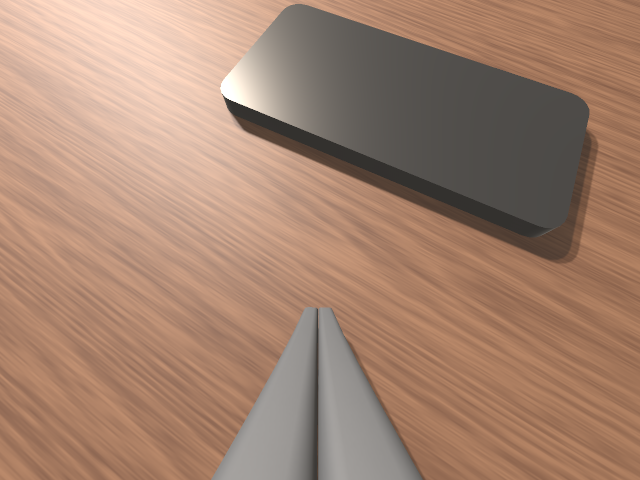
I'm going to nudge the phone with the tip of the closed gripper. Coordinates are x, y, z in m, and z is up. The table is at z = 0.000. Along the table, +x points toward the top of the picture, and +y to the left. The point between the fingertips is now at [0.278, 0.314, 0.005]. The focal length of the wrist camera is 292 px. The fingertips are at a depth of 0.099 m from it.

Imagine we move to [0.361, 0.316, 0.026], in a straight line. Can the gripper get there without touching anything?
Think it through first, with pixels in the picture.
Path of the gripper's tip: [318, 314] to [313, 77]
Height above the table: 0.005 m to 0.026 m
Nothing is in the way.
Answer: Yes.

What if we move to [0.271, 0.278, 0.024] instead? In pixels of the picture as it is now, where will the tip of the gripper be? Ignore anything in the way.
[451, 330]

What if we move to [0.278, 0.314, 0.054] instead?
[318, 281]

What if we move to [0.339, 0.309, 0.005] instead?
[331, 163]
